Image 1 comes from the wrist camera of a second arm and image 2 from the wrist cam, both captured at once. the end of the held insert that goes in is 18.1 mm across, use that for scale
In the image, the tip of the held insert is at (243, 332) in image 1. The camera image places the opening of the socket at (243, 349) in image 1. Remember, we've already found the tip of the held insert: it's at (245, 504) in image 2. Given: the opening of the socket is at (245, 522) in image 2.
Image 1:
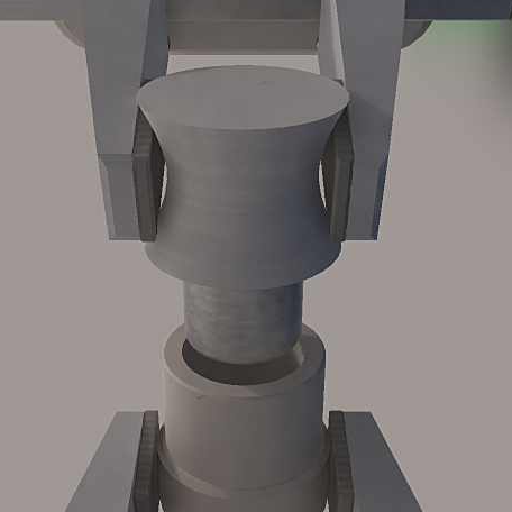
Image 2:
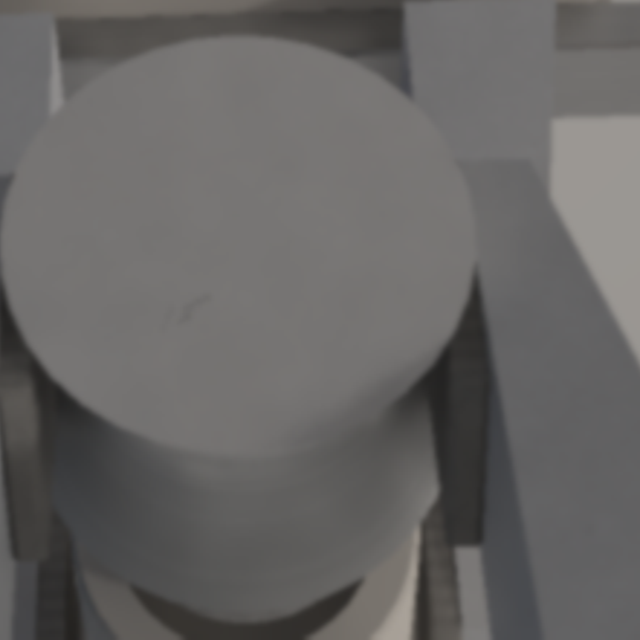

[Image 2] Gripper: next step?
It's lined up and straight, so push it straight in.
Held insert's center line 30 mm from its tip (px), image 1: (242, 150)
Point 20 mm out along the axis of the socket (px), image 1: (243, 234)
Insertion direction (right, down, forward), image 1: [0.00, 0.89, 0.46]
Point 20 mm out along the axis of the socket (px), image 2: (240, 394)
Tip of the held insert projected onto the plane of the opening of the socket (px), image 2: (246, 522)
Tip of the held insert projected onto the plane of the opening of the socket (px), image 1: (243, 349)
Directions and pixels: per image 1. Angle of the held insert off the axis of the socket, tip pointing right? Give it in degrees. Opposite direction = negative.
0.1
